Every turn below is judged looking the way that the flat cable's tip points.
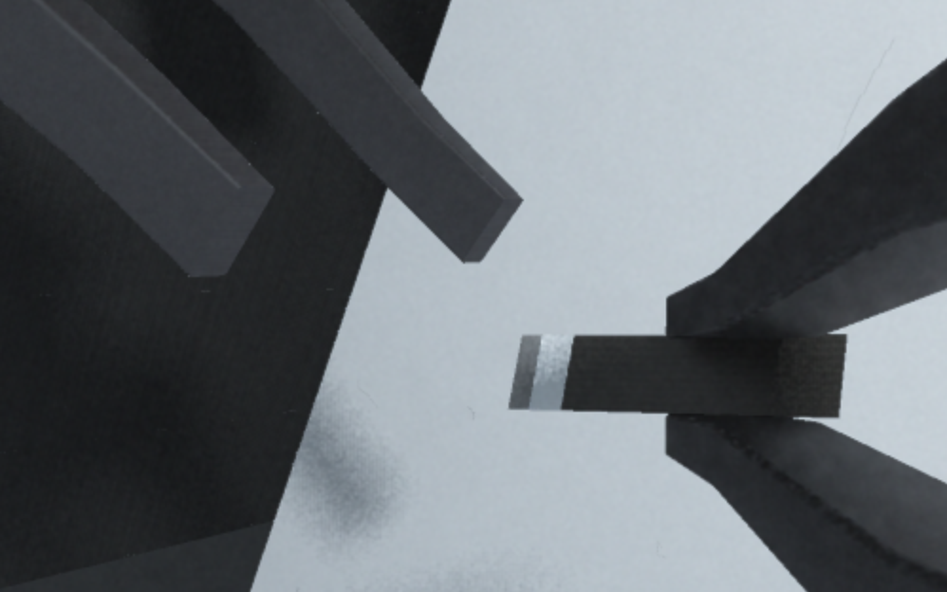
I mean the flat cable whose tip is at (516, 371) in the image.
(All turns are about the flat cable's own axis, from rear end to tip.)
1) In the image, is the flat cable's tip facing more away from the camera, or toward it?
away
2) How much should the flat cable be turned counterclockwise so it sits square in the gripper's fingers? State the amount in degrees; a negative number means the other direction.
19
